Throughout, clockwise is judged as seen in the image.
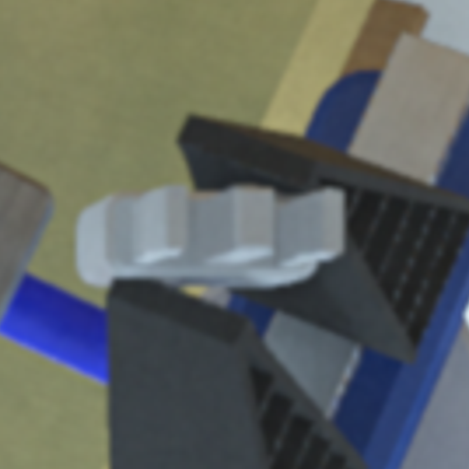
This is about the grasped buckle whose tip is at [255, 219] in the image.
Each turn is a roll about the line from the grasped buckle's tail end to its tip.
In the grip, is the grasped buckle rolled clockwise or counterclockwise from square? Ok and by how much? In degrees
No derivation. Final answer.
Counterclockwise, 25°
